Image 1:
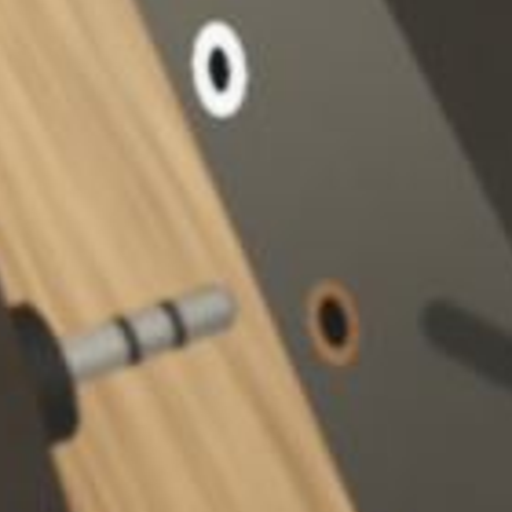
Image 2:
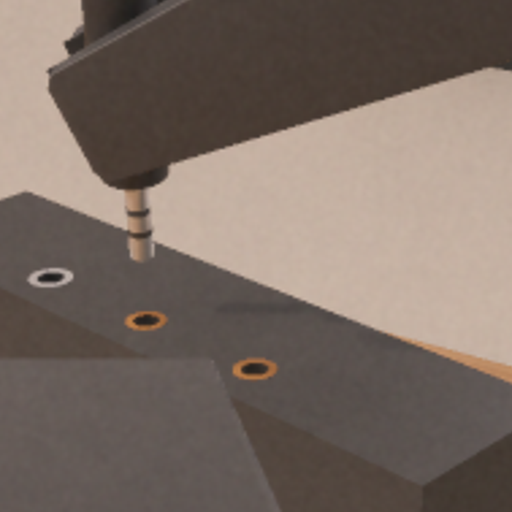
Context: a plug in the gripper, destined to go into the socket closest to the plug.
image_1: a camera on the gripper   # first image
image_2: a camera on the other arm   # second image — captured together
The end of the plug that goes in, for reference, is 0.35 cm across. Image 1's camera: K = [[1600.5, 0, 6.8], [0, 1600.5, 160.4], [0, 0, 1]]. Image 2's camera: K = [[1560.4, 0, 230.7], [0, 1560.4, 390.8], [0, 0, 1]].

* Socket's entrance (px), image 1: (333, 322)
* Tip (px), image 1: (226, 303)
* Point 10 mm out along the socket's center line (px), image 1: (211, 345)
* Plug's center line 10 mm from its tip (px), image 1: (98, 350)
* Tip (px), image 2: (142, 257)
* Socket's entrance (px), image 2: (146, 320)
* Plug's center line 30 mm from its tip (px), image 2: (125, 65)
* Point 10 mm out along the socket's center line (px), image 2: (141, 257)
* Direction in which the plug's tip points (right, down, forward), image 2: [0.04, 0.78, 0.62]
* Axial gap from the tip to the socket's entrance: 8.7 mm
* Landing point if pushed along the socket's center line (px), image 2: (146, 312)
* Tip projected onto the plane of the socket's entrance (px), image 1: (332, 284)
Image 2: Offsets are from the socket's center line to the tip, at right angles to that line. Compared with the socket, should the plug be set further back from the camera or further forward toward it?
Further forward
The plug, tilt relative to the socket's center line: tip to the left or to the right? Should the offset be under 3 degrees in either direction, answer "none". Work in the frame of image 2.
none
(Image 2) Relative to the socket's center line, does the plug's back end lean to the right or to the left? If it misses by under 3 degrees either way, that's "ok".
ok
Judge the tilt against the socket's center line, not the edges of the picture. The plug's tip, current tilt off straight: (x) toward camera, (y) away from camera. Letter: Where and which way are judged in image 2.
y
